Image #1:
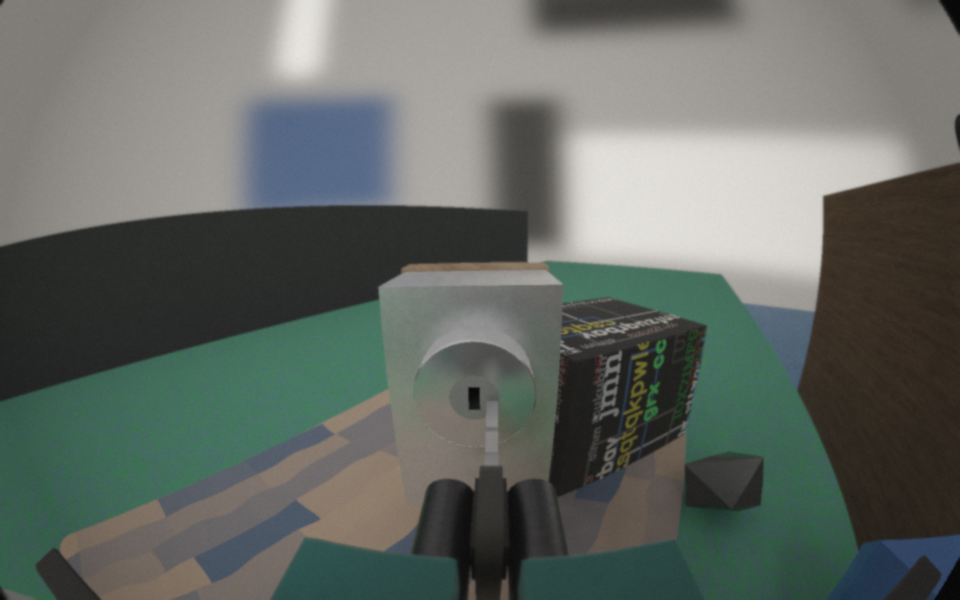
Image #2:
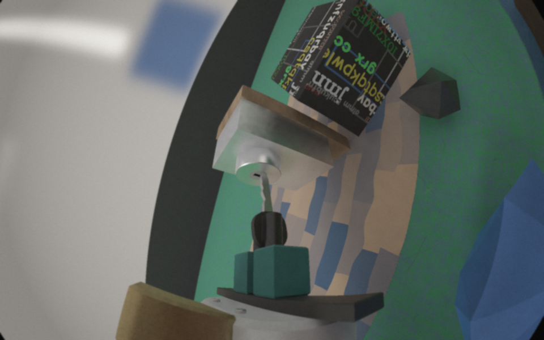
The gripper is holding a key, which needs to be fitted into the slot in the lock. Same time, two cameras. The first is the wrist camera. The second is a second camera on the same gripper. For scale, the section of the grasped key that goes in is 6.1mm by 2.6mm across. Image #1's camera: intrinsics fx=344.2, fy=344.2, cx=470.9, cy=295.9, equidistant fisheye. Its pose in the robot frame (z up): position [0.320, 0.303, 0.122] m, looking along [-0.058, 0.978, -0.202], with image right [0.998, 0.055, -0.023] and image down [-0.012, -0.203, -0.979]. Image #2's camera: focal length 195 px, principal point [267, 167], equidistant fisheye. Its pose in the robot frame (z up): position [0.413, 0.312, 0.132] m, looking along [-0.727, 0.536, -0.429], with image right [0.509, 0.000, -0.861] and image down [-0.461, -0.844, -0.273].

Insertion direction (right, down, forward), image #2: [0.00, -0.84, 0.54]
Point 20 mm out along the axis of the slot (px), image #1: [469, 448]
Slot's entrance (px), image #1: [474, 398]

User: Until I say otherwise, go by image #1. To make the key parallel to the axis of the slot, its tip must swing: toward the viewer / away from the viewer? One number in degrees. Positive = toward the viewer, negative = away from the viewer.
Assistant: -8

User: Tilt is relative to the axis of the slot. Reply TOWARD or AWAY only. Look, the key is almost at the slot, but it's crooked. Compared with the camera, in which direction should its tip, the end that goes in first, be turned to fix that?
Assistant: AWAY
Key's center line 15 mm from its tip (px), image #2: [265, 196]
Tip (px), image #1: [492, 403]
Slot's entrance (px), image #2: [258, 175]
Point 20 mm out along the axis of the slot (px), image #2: [257, 204]
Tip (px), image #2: [262, 174]

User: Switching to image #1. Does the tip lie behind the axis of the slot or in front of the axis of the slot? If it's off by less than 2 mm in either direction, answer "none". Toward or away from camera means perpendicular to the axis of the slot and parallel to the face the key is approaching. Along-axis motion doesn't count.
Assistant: none
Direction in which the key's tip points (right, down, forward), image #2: [-0.12, -0.88, 0.46]
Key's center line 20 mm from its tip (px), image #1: [491, 466]
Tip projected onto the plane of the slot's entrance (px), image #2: [262, 172]

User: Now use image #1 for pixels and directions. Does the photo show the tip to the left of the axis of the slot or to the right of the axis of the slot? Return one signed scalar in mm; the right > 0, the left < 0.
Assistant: 4.4

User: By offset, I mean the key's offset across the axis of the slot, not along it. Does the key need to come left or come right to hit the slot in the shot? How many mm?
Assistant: Left, 4.4 mm
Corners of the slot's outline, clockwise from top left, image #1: [467, 386], [479, 386], [480, 409], [468, 409]

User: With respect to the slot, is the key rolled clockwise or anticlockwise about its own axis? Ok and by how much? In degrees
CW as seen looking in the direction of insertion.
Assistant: 0°
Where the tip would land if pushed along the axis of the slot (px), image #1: [492, 401]

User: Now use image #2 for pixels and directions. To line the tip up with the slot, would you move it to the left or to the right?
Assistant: Left
